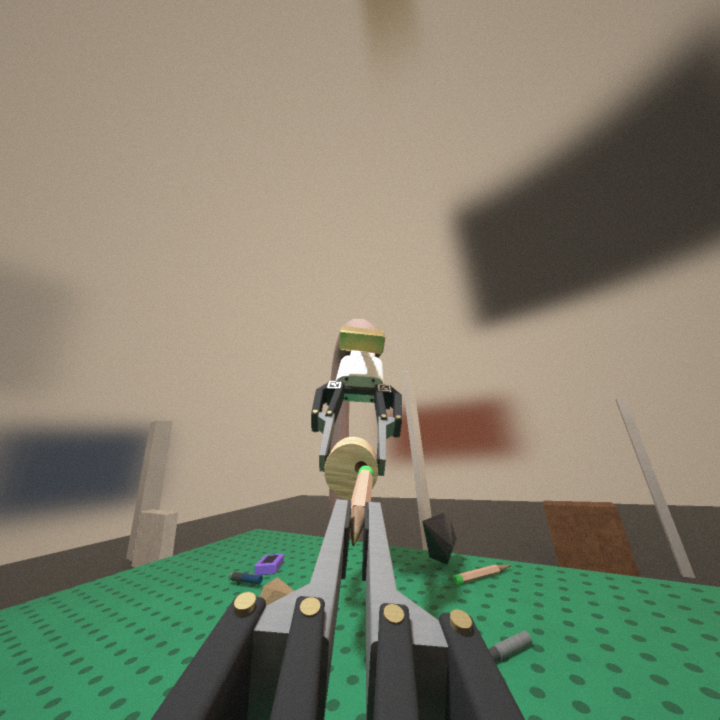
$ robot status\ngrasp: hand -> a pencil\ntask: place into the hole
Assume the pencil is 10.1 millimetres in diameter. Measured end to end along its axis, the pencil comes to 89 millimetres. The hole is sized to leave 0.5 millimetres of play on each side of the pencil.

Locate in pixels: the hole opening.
(361, 468)
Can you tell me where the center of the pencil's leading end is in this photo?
(365, 473)
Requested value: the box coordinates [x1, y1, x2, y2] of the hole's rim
[354, 461, 368, 475]
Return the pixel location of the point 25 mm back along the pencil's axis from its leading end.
(363, 485)
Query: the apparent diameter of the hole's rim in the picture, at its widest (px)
14 px
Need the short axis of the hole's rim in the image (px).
14 px
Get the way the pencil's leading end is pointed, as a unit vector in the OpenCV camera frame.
[0.08, 0.11, 0.99]
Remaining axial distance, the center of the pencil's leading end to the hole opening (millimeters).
Hard to tell when looking along the axis: probably 21 to 46 mm. A look from the side would help.
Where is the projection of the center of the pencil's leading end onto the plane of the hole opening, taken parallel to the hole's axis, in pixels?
(365, 462)
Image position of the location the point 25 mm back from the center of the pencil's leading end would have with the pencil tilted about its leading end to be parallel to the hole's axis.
(366, 485)
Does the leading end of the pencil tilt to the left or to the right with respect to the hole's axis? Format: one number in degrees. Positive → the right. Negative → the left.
3
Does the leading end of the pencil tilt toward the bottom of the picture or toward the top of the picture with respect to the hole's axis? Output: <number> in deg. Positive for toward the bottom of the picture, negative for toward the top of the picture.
-1
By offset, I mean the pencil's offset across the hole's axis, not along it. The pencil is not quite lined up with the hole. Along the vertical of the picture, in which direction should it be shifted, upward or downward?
Downward
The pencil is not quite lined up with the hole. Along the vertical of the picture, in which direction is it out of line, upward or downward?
Upward
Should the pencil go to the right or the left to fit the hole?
It should go to the left.
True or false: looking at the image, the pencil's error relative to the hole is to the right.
True
